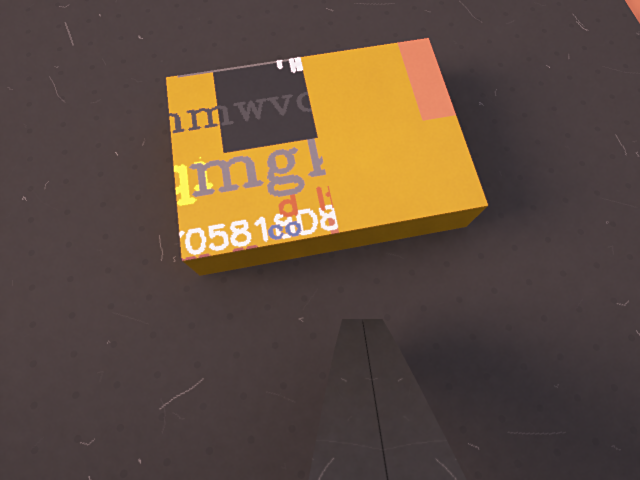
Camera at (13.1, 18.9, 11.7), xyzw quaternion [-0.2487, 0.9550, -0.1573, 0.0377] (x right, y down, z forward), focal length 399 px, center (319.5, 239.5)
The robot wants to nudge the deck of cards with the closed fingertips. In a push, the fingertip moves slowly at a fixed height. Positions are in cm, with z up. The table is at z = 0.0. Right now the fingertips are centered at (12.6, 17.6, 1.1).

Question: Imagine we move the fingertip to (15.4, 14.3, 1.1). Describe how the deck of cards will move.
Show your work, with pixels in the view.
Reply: The push goes from (360, 340) to (328, 190).
In the view, it goes mostly up.
The center of mass is at (318, 152).
The push's line passes through the center of mass.
Pushing up, through the center of mass, slides it with almost no turn.
Answer: It slides along with almost no turn.
